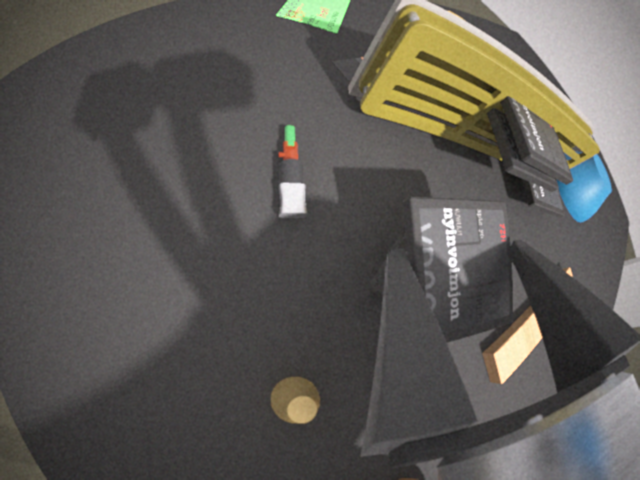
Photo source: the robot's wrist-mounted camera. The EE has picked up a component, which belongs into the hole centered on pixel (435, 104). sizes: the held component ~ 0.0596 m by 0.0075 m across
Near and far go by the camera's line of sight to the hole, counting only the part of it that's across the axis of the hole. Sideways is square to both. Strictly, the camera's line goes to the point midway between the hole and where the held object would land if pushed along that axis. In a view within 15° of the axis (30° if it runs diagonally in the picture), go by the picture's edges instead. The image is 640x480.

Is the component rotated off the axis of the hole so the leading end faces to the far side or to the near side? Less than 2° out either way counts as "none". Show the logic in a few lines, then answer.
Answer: If it were straight, the component would be seen about 67° from end-on
It's seen about 79° from end-on
Its rear end leans 79 - 67 = 12° to the far side, so its leading end points to the near side
Answer: Near side
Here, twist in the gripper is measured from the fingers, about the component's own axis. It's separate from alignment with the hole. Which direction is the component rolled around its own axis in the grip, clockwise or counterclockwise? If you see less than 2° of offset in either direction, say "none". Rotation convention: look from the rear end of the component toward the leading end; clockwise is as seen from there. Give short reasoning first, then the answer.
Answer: Across its leading end, its midline runs from [407, 198] to [499, 202]
Square in the fingers, that would run from [402, 201] to [507, 199]
So it's rolled about 12° clockwise
Answer: Clockwise
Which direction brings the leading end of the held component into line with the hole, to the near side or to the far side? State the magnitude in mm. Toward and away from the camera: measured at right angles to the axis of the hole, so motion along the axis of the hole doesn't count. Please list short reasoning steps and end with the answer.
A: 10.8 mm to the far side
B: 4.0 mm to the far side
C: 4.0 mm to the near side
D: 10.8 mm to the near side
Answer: Leading end at [459, 200], hole at [435, 104]
Gap along the axis ≈ 69.2 mm
Pushed straight in, it lands at [434, 92]
Its miss has a component of 12.3 px to the near side
Scale that way ≈ 1.14 px/mm
Offset = 12.3 / 1.14 = 10.8 mm
Answer: A
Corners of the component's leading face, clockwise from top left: [404, 199], [410, 196], [503, 201], [496, 203]
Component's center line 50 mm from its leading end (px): [468, 309]
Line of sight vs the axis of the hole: 48°
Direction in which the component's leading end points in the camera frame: [-0.06, -0.99, 0.09]
